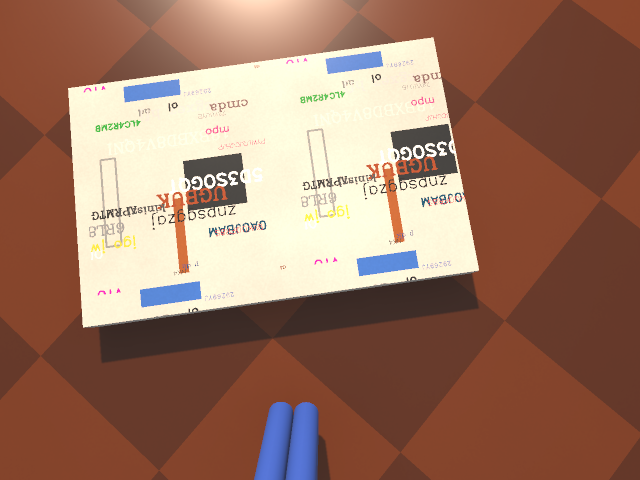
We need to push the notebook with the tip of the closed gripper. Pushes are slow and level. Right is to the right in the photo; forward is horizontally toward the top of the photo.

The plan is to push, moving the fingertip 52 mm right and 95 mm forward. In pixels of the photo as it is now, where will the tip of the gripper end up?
(443, 148)

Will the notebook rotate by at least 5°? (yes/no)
yes
